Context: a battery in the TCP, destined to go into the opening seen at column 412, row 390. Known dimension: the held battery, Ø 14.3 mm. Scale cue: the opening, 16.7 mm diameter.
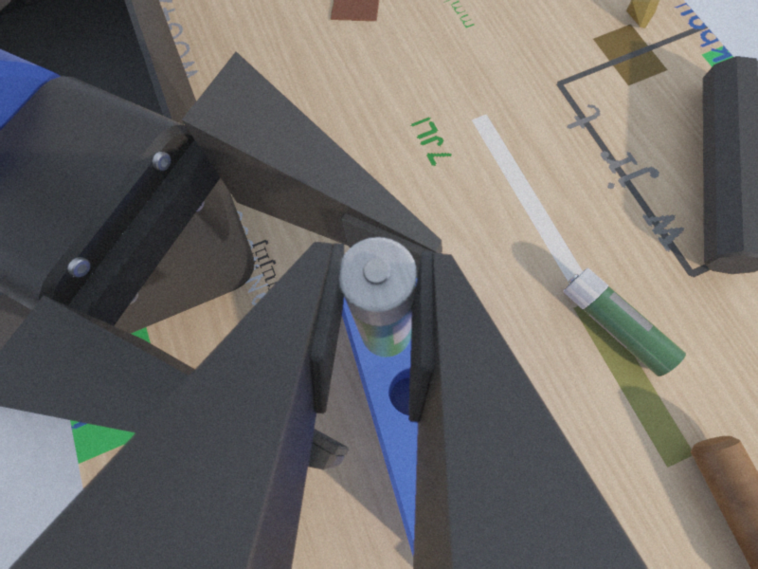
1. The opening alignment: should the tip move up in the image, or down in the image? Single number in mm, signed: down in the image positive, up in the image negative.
13.4

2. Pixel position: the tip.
(386, 332)

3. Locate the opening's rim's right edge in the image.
(437, 390)

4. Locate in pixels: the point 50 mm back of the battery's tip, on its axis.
(376, 272)

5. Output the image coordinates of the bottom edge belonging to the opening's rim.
(413, 416)

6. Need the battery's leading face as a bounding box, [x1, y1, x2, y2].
[361, 308, 411, 357]

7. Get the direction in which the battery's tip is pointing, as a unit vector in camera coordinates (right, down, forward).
[0.05, 0.31, 0.95]

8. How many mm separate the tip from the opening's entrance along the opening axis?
Unclear when looking along the axis: probably 20 to 37 mm. A side view would settle it.

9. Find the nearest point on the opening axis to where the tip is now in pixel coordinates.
(415, 380)

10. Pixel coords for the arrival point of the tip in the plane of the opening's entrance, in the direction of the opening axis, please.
(388, 351)

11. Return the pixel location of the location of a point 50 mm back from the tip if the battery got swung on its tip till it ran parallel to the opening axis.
(376, 272)

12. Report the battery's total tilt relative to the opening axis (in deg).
0°
